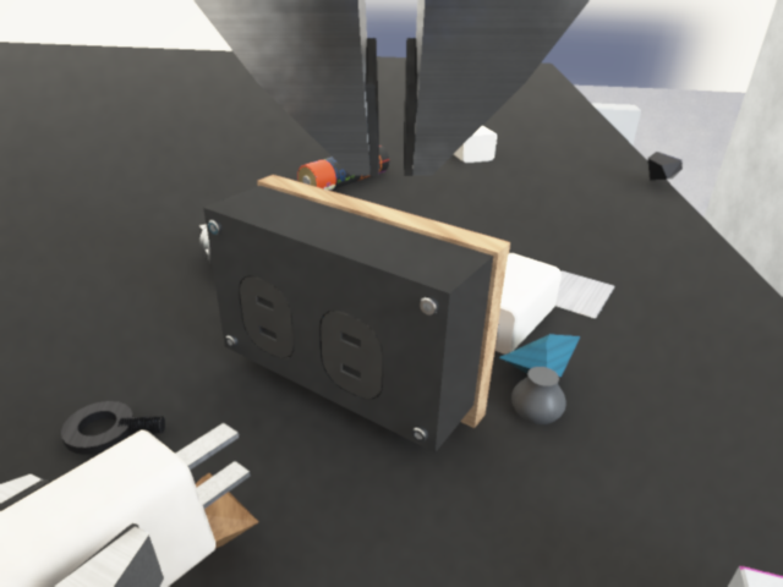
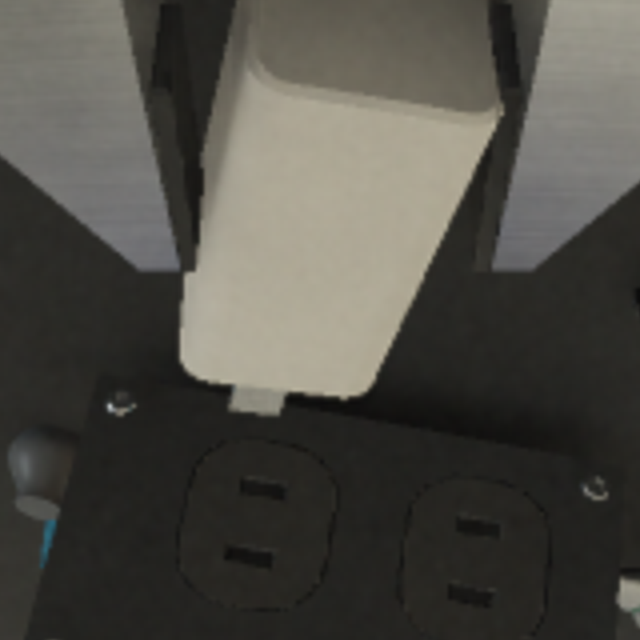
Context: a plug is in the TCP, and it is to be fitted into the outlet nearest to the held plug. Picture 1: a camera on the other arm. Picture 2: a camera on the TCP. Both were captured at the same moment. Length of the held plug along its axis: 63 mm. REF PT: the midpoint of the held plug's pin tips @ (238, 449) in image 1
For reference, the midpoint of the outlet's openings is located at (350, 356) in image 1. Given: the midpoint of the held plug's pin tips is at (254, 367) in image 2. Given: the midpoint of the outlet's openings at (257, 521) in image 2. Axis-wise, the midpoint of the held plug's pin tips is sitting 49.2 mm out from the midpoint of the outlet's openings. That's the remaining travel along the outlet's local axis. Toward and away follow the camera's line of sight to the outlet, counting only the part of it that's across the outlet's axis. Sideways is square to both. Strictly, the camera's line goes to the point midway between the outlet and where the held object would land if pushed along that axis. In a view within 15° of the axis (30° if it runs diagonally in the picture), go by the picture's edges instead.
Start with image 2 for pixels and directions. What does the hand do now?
Swing the plug's back end 8° left, pivoting on its tip. Turn it 9° clockwise, as seen from its back end. Move the plug 0.0017 m right and 0.0015 m farther from the camera. Then slide it straight in.
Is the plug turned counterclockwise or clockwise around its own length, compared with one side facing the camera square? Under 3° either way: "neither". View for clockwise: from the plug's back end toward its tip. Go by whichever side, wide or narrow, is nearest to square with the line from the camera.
Counterclockwise
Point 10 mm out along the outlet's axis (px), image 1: (330, 372)
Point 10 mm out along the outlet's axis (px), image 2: (259, 494)
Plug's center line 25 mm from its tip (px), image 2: (292, 250)
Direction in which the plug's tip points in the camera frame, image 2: [-0.23, 0.43, 0.87]
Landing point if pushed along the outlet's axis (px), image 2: (246, 529)
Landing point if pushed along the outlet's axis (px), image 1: (354, 353)
